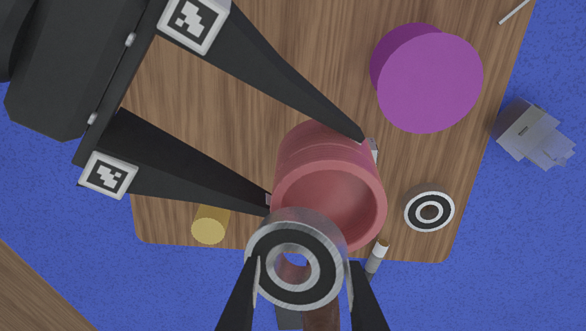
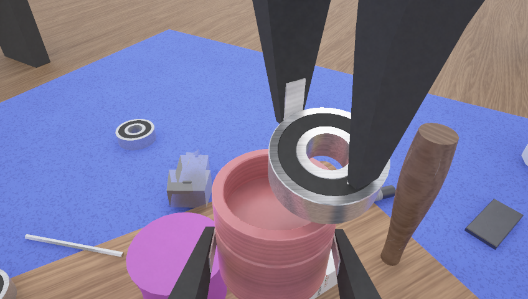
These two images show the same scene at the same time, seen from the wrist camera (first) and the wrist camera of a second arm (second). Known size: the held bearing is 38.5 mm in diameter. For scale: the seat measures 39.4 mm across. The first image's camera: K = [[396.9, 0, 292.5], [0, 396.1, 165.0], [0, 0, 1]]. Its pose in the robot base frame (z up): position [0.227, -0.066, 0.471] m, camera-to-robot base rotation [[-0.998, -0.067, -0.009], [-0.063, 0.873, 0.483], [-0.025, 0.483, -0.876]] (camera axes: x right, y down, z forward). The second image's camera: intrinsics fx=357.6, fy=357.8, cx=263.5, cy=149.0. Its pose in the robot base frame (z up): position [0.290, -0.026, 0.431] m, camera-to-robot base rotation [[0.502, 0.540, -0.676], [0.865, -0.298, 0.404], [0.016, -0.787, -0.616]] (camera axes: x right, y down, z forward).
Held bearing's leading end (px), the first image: (299, 250)
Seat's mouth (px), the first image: (328, 212)
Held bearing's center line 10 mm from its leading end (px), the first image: (294, 264)
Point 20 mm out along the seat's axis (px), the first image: (331, 244)
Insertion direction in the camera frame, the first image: [0.03, -0.48, 0.88]
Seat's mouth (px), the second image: (276, 187)
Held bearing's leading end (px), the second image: (323, 172)
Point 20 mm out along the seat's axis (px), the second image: (278, 144)
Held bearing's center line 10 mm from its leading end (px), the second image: (327, 156)
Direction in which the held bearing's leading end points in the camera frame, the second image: [0.00, 0.60, 0.80]
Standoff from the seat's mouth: 10 mm
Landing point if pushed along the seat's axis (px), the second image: (319, 194)
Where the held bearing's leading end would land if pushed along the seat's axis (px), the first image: (300, 233)

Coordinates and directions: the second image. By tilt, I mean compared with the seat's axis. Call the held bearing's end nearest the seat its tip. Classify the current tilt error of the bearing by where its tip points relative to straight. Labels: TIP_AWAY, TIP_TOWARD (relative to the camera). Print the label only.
TIP_AWAY

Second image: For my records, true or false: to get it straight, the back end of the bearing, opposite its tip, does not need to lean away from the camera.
False
